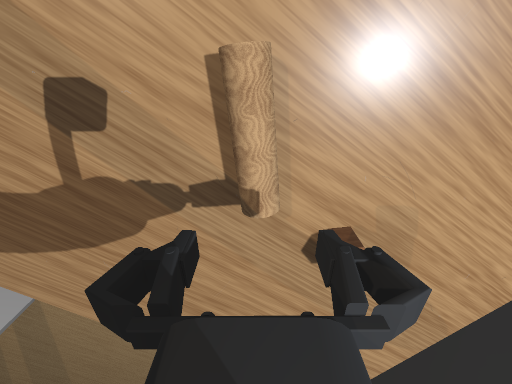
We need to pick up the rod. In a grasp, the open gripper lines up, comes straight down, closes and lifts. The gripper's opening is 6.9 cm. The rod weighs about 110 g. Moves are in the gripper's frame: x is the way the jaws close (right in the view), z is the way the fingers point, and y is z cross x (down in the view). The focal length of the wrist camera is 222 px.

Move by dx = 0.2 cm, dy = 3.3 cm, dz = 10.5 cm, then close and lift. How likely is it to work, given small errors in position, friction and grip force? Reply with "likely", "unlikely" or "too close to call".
likely

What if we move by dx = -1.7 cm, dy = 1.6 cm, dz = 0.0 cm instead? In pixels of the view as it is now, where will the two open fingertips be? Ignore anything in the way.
[173, 263] and [286, 263]

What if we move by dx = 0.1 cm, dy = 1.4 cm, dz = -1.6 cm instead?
[196, 282] and [322, 282]
